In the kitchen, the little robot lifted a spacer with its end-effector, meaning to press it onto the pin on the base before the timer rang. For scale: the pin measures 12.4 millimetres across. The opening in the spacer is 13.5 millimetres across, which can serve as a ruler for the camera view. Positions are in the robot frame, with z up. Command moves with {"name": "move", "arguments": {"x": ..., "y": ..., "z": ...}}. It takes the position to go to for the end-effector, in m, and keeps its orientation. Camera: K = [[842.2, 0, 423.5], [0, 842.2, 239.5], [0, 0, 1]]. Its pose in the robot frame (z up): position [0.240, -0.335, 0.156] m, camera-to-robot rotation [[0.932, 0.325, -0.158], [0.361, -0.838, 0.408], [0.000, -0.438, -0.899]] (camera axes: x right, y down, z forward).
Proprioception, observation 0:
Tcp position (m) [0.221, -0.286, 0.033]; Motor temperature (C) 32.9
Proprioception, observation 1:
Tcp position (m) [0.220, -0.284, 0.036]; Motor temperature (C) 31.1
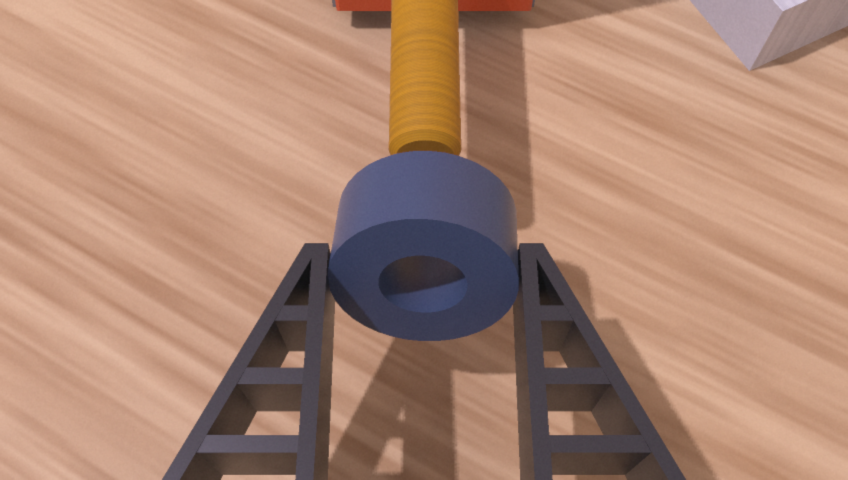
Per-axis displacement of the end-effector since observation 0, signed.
[-0.001, 0.002, 0.003]
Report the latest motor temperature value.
31.1 C
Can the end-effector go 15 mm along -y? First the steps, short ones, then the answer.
Now at [0.220, -0.284, 0.036]
Move by [0.000, -0.015, 0.000]
x: 0.220 + 0.000 = 0.220
y: -0.284 - 0.015 = -0.299
z: 0.036 + 0.000 = 0.036
So: {"name": "move", "arguments": {"x": 0.220, "y": -0.299, "z": 0.036}}
